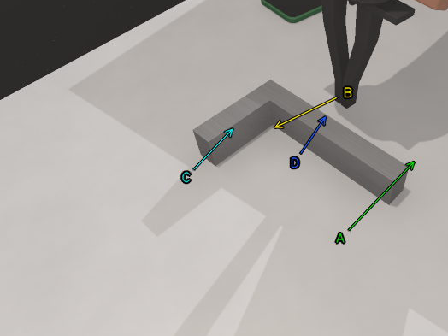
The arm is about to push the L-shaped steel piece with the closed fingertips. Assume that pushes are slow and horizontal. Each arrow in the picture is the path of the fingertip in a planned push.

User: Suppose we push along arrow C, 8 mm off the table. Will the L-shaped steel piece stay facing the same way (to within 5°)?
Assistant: No.
